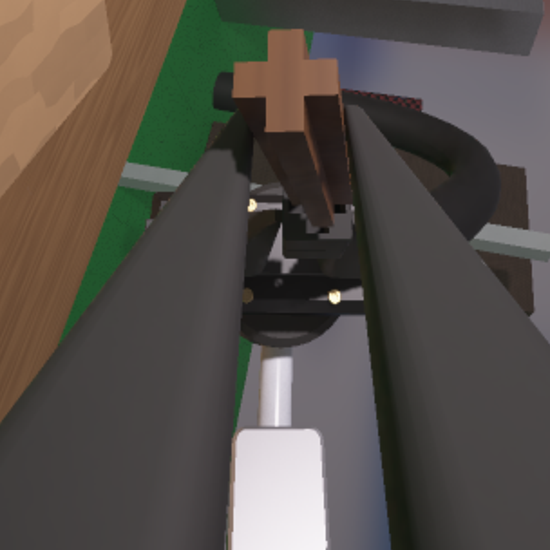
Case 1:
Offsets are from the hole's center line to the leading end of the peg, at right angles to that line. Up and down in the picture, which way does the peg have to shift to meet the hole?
Up
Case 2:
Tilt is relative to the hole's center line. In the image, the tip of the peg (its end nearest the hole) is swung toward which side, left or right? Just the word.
right
